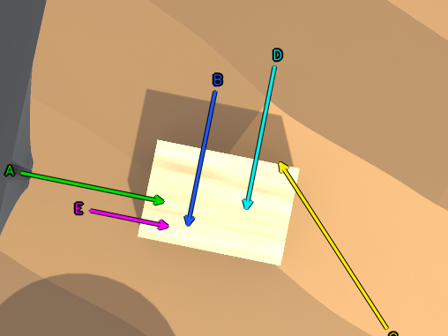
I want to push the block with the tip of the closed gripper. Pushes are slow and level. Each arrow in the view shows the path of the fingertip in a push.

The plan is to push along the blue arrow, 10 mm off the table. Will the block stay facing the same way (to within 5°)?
No
